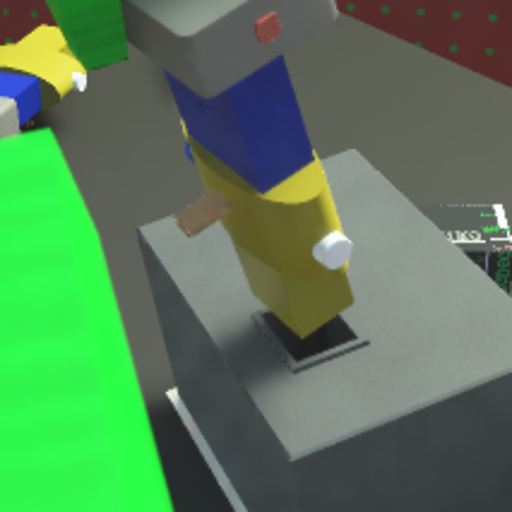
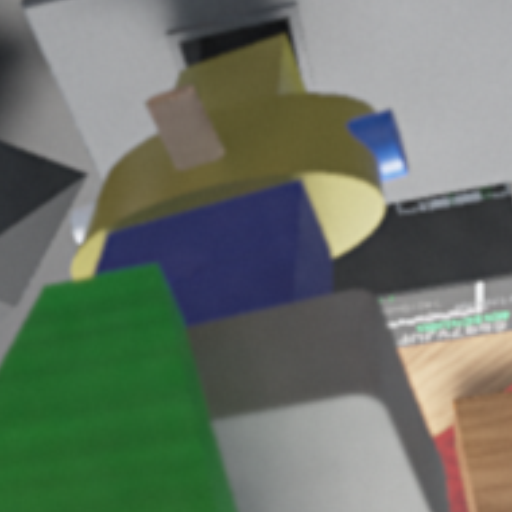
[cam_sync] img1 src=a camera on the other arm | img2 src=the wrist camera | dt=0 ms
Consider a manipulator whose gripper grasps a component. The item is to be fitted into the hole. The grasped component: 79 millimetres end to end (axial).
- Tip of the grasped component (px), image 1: [303, 300]
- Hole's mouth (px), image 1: [308, 326]
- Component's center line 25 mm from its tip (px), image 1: [270, 206]
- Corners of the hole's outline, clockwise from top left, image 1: [260, 314], [320, 291], [358, 338], [296, 362]
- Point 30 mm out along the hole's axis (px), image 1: [286, 197]
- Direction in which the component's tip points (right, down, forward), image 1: [0.31, 0.68, 0.66]
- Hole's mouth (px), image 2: [242, 64]
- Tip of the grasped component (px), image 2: [247, 86]
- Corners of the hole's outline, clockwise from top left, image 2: [177, 42], [288, 16], [303, 86], [199, 108]
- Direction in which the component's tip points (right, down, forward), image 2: [0.15, -0.63, 0.76]
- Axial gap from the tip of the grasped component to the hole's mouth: 5.9 mm
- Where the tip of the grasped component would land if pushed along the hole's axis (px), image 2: [246, 64]
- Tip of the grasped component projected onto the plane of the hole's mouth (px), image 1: [307, 324]
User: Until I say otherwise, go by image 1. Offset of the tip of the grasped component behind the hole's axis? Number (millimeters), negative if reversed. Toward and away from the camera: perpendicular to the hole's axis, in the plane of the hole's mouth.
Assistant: 0.6
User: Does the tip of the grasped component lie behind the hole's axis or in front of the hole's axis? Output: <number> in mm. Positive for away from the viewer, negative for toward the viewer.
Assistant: 0.6
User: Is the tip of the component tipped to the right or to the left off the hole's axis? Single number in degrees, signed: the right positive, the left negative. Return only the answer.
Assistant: 7
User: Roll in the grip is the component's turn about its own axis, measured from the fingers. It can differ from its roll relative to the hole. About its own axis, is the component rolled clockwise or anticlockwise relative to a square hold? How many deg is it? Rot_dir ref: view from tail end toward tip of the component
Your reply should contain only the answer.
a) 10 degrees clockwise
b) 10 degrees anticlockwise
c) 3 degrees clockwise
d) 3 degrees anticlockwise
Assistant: b
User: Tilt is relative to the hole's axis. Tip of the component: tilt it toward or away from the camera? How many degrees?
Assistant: Toward, 7°
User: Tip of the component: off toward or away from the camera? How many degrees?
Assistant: Away, 7°
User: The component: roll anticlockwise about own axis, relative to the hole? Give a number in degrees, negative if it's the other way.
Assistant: 9
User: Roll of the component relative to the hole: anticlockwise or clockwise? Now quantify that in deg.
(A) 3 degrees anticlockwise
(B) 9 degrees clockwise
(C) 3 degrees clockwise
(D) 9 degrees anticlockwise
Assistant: D
